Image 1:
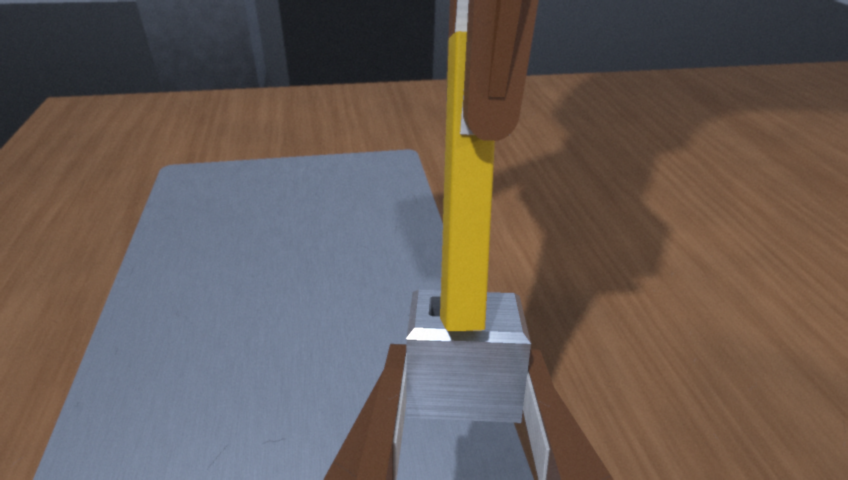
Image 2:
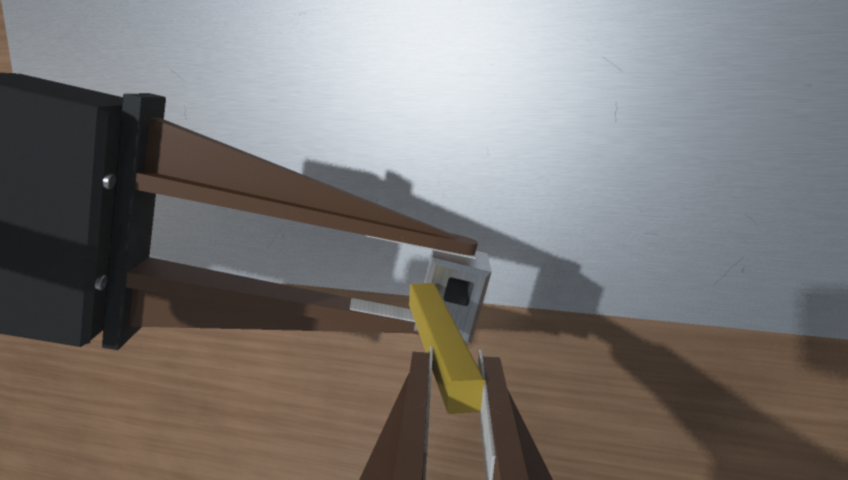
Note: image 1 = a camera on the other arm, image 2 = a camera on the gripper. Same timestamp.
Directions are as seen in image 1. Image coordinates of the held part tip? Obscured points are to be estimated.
(462,323)

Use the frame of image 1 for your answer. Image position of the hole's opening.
(447,306)

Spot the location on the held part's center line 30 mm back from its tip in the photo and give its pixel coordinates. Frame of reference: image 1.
(467,185)

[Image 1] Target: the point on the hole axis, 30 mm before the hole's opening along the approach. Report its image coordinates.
(452,188)

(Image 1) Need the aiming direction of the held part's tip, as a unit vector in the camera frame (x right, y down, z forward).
[-0.02, 0.98, 0.20]

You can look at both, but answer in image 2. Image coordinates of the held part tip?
(422,295)

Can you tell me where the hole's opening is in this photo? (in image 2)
(458,291)

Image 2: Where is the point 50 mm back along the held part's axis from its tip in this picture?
(457,375)

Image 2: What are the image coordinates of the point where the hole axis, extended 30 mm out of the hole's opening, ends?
(460,328)

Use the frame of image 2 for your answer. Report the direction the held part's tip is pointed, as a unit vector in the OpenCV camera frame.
[-0.17, -0.29, 0.94]

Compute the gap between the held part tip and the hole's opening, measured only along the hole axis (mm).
3 mm

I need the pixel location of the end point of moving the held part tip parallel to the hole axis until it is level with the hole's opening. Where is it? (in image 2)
(422,291)

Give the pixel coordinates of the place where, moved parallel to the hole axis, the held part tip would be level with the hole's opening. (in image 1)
(461,335)

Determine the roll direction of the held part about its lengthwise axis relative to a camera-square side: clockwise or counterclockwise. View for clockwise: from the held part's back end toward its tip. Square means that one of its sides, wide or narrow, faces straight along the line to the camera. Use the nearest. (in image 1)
Counterclockwise

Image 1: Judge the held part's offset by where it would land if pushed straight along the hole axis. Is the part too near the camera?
Yes

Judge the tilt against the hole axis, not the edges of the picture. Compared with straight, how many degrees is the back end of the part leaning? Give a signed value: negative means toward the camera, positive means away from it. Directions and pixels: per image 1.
+13°

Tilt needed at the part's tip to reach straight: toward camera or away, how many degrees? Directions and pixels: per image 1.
Away, 13°

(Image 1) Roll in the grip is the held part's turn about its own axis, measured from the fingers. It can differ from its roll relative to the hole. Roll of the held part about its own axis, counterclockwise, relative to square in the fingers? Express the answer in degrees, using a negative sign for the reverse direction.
0

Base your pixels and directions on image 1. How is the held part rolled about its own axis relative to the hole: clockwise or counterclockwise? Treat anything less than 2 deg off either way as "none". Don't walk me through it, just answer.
Counterclockwise

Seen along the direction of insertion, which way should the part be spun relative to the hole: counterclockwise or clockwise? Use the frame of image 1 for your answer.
It should be spun clockwise.
